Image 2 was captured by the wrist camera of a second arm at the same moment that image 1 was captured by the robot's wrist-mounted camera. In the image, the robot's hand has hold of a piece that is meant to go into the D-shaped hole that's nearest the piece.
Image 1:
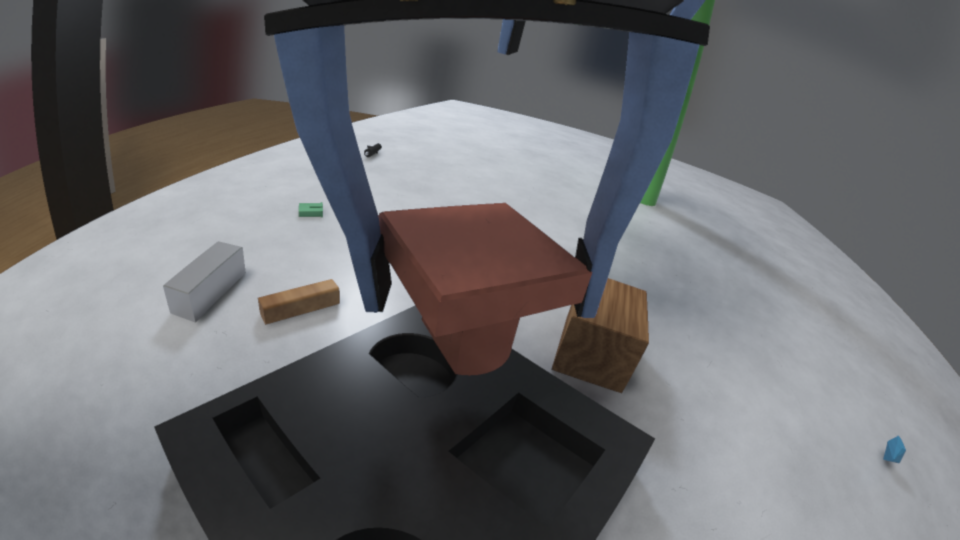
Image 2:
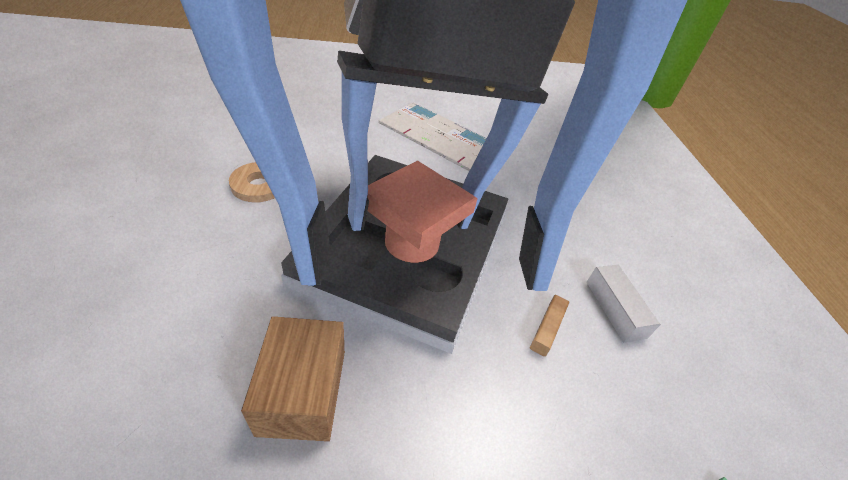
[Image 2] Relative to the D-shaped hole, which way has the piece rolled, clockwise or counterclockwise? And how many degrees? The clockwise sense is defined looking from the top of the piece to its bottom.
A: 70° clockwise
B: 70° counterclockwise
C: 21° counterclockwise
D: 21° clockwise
D
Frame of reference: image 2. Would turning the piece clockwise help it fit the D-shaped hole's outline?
No.
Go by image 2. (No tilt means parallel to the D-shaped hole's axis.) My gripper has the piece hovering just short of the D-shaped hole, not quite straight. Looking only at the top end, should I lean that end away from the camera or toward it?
Toward the camera.
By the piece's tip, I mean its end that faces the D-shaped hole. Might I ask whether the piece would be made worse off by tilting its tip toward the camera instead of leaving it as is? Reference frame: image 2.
Yes
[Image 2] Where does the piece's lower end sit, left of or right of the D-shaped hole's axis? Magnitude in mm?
19 mm left
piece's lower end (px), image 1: (462, 339)
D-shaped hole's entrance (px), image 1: (413, 362)
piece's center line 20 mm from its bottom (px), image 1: (470, 295)
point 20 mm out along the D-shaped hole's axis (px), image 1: (417, 325)
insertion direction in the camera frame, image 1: [-0.18, 0.85, 0.49]
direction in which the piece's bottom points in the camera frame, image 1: [-0.16, 0.84, 0.52]
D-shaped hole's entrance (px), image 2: (436, 269)
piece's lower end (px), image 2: (412, 242)
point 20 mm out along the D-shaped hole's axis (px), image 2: (439, 250)
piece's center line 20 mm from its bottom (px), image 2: (415, 220)
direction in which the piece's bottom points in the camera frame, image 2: [-0.13, 0.71, 0.69]
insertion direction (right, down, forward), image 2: [-0.11, 0.69, 0.72]
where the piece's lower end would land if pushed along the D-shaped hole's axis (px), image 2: (409, 265)
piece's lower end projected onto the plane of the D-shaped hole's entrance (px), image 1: (453, 383)
